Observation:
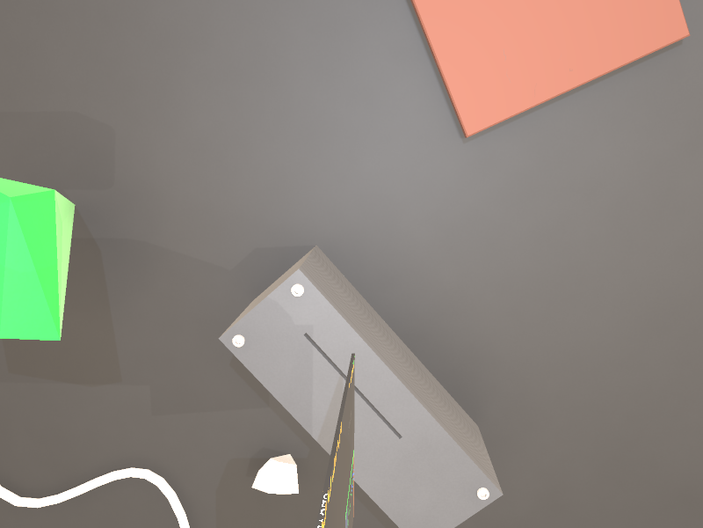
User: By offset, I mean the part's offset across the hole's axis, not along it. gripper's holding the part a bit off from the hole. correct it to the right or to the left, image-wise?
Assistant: to the left

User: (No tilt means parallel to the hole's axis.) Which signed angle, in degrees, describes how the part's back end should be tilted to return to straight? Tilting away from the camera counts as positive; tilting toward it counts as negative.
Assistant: +2°

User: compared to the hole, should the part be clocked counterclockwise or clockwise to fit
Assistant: counterclockwise

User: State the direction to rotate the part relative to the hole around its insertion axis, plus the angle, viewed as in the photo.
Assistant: counterclockwise, 41°

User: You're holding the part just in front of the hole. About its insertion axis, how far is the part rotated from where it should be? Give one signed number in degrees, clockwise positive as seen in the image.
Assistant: +41°

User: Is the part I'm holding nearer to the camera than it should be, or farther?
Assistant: It's farther than it should be.
